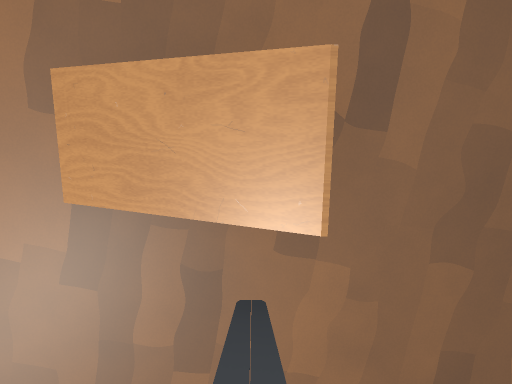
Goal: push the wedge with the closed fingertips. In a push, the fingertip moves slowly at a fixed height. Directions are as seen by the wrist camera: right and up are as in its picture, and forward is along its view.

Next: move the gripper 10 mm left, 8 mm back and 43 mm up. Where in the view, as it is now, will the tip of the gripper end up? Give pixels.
(222, 188)

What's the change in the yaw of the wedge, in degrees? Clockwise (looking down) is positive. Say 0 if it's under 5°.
0
